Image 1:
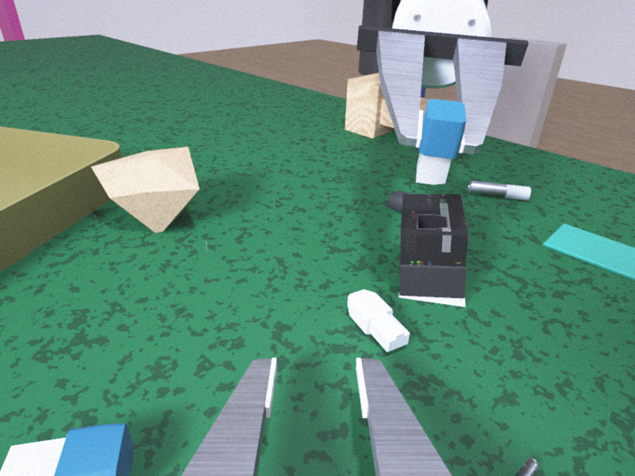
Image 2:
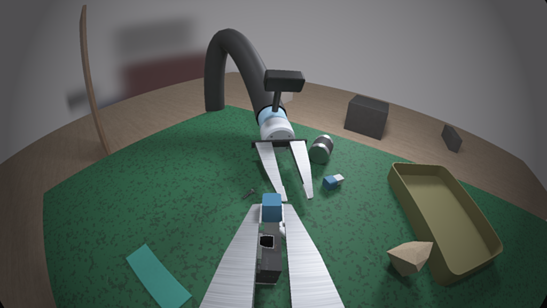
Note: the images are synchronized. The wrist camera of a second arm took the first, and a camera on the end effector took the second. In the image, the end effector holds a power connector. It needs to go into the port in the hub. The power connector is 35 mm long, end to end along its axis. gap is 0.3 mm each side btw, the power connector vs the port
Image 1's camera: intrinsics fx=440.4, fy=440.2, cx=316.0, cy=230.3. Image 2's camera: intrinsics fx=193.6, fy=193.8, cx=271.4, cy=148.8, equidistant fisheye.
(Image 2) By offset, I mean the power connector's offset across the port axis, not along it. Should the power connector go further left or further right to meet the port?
left
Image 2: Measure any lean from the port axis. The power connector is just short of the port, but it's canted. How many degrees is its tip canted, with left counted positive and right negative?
-11.3°
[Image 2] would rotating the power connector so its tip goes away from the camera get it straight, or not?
yes
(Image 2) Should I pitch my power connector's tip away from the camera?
Yes.
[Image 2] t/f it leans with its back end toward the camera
false
